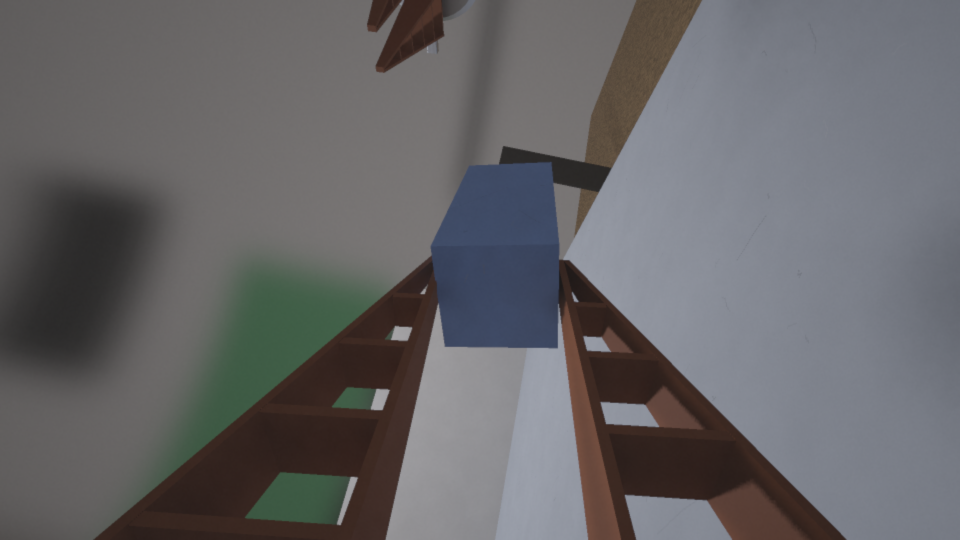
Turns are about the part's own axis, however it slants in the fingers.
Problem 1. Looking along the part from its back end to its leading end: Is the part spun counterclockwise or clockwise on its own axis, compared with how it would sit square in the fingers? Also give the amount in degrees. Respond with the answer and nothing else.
Counterclockwise, 5°
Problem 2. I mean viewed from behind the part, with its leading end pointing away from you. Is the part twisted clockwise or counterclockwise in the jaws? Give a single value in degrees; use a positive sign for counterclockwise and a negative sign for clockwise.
5
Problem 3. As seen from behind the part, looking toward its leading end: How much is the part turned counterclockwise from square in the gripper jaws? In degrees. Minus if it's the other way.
5
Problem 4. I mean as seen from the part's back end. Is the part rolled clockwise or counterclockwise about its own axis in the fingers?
Counterclockwise
